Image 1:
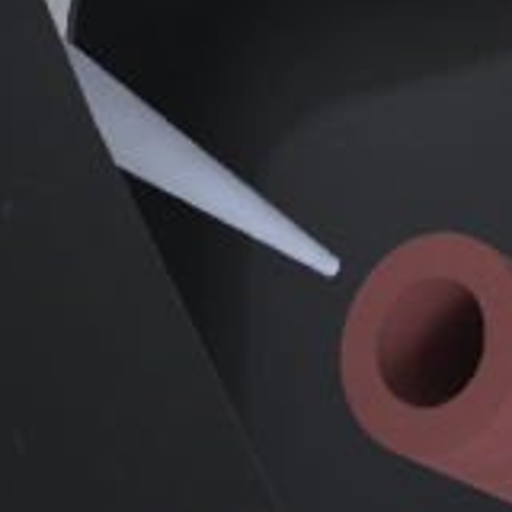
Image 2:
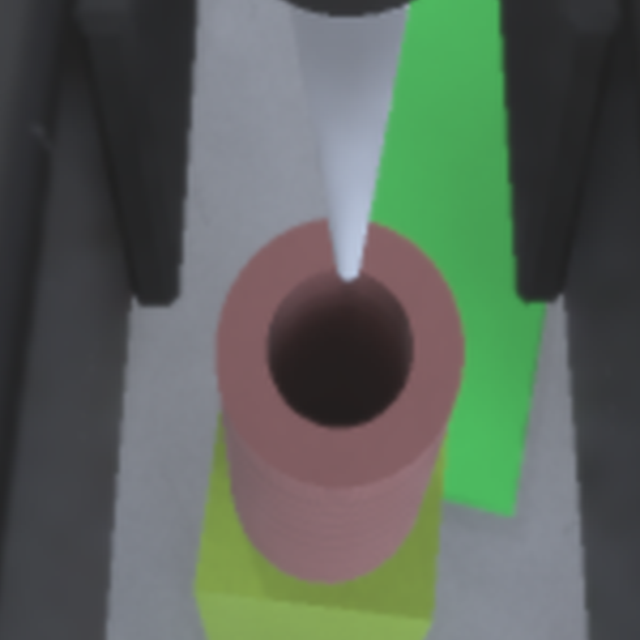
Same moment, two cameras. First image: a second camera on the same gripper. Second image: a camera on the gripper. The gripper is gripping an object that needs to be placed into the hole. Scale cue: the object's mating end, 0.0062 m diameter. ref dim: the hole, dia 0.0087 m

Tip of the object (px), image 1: x=332, y=266
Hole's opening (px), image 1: x=430, y=341
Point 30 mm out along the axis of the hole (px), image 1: x=138, y=192
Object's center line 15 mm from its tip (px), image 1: x=176, y=164
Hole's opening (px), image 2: x=340, y=347
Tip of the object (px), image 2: x=348, y=267
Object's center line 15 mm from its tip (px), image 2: x=348, y=147
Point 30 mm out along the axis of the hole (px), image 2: x=355, y=194
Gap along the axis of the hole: 11 mm
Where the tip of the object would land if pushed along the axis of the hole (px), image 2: x=343, y=317
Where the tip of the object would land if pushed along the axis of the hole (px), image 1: x=428, y=317

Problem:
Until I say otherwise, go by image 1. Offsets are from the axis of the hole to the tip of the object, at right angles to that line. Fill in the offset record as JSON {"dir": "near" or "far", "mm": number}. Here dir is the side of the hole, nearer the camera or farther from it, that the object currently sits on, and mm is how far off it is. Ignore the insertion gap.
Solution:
{"dir": "far", "mm": 1}

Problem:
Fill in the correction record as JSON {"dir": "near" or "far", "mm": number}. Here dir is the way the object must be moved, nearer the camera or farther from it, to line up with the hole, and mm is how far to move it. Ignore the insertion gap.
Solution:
{"dir": "near", "mm": 1}

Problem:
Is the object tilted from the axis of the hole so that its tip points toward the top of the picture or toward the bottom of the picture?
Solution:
Down

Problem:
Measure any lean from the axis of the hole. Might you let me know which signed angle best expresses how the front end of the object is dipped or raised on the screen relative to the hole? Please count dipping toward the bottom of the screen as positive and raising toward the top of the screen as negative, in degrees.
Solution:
+4.1°

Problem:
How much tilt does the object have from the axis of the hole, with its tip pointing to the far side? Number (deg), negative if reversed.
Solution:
-5.6

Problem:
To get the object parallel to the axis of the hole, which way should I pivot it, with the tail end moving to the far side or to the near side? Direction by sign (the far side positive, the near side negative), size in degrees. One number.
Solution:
-5.6

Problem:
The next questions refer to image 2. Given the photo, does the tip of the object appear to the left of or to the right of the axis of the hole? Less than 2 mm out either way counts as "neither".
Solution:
neither
